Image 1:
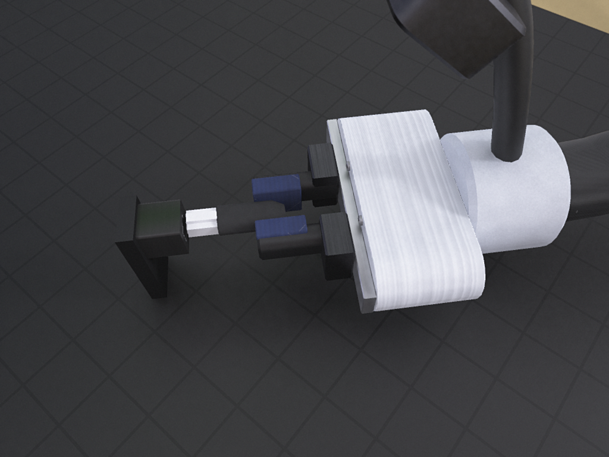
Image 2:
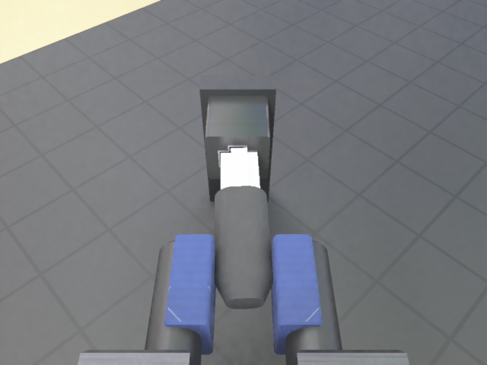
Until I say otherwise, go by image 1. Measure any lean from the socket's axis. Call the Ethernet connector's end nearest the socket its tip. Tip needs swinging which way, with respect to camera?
Away from the camera.

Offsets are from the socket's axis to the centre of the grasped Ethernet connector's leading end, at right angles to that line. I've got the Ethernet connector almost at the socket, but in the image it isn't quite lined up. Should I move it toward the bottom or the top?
bottom

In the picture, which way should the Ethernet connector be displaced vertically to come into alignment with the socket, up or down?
Down

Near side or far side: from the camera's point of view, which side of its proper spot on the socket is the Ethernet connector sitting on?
Near side

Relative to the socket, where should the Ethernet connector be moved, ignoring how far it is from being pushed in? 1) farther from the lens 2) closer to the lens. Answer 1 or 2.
1

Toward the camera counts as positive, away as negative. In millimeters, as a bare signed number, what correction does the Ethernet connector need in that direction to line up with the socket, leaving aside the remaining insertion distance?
-1
